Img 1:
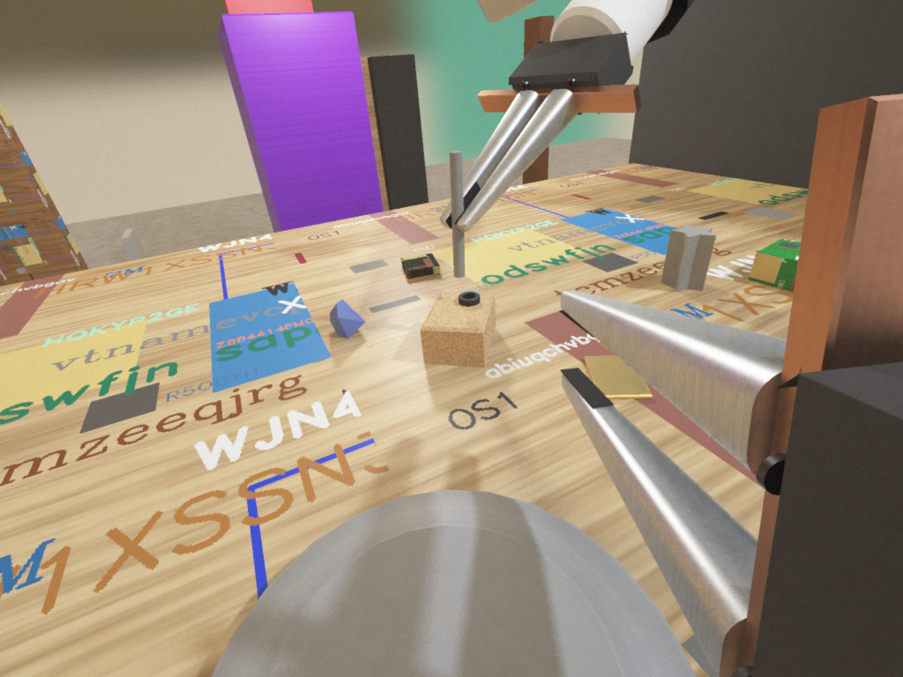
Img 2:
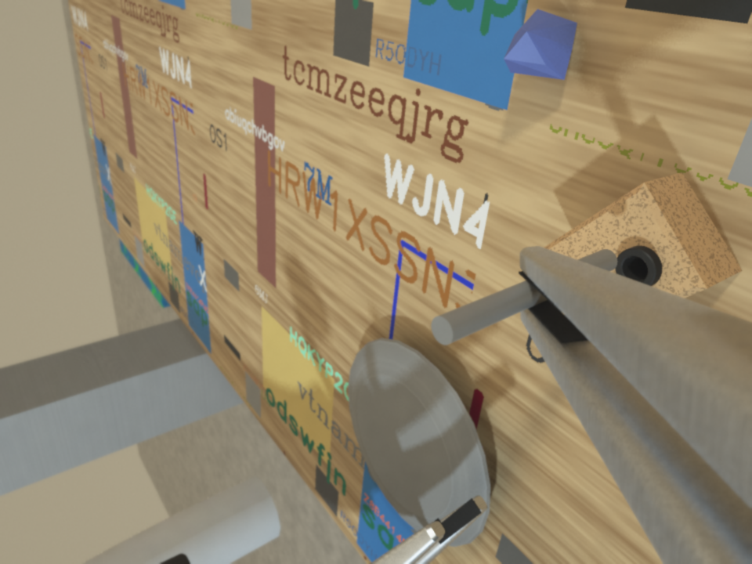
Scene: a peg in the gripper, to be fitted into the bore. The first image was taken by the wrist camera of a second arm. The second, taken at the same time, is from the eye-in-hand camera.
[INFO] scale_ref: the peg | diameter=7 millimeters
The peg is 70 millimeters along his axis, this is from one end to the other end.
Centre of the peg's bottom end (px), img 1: (459, 275)
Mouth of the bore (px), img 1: (469, 295)
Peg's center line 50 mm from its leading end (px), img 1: (457, 191)
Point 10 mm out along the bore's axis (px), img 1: (468, 280)
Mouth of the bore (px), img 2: (634, 269)
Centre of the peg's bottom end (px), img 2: (606, 260)
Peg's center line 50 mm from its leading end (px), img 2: (499, 306)
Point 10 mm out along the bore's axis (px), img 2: (616, 276)
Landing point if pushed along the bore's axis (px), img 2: (629, 251)
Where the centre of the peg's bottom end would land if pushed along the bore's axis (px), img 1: (460, 294)
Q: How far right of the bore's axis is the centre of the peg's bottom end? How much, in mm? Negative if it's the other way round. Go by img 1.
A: -5.1
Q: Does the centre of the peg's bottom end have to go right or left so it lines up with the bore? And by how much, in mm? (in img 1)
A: Right, 5.1 mm
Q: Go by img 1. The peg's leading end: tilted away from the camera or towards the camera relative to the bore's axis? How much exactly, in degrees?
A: Towards, 1 deg
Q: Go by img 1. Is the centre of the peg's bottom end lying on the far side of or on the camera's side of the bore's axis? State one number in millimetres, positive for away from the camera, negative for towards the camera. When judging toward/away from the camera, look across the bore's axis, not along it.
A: 2.9
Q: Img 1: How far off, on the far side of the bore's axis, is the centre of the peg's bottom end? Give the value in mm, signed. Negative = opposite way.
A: 2.9
